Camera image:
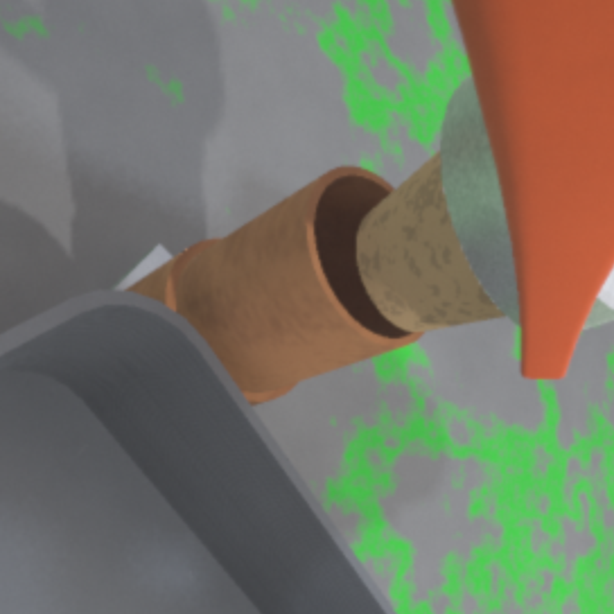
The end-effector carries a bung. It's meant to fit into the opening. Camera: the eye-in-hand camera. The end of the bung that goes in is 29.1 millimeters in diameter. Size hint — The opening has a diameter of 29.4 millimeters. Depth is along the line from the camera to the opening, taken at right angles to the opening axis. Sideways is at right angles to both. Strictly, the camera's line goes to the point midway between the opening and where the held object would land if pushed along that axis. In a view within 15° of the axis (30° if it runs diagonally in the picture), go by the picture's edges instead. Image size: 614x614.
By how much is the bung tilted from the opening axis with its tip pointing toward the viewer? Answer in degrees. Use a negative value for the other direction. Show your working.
If it were straight, the bung would be seen about 50° from end-on
It's seen about 49° from end-on
Its back end leans 50 - 49 = 1° toward the viewer, so its tip points away from the viewer
Final answer: -1
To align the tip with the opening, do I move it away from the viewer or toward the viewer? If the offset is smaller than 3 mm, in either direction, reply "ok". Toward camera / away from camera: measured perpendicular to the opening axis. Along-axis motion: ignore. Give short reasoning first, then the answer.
Tip at (405, 270), opening at (378, 258)
Gap along the axis ≈ 1.5 mm
Pushed straight in, it lands at (399, 272)
Its miss has a component of 13.5 px away from the viewer
Scale that way ≈ 3.44 px/mm
Offset = 13.5 / 3.44 = 3.9 mm
Final answer: toward
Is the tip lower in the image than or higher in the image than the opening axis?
lower
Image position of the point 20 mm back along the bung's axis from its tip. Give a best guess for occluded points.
(484, 232)
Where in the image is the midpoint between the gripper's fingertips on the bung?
(544, 230)
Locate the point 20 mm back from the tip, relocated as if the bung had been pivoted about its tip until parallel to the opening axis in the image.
(487, 234)
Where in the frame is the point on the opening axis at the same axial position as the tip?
(384, 256)
